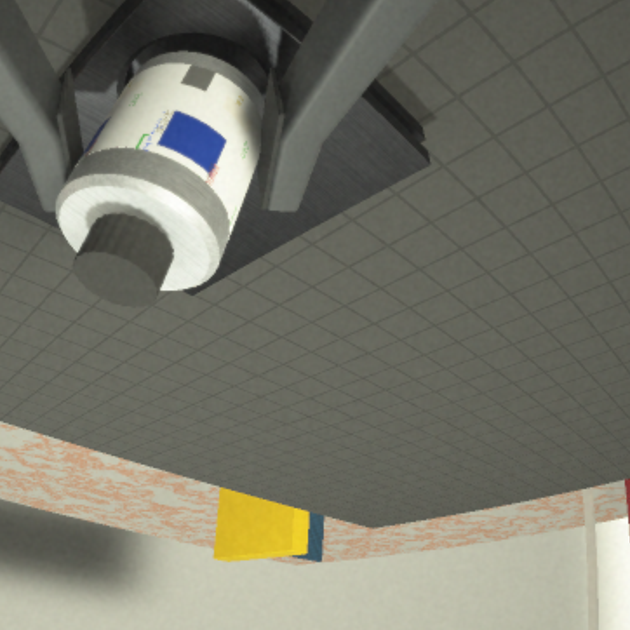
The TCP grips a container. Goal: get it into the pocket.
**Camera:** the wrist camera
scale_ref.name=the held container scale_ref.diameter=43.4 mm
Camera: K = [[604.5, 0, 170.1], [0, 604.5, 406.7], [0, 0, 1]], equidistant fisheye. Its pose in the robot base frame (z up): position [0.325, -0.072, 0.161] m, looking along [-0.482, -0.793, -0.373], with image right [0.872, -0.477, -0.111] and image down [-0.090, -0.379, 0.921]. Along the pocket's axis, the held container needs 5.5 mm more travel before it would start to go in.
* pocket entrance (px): [196, 98]
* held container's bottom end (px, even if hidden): [199, 107]
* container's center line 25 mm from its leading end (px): [172, 161]
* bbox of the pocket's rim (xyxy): [123, 38, 270, 149]
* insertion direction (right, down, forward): [0.11, -0.92, 0.37]
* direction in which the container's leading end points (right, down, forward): [0.32, -0.88, 0.36]
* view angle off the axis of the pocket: 39°
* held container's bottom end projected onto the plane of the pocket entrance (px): [200, 96]
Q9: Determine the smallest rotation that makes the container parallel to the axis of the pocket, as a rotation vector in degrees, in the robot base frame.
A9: [6, 11, 0]
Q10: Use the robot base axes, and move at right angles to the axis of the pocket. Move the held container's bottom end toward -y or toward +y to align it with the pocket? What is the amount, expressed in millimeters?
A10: 0.0 mm
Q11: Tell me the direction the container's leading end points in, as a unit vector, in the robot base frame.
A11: [0.19, -0.11, -0.98]
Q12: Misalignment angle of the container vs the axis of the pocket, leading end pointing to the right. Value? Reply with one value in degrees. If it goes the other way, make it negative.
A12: 12
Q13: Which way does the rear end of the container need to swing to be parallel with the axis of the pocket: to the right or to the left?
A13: right
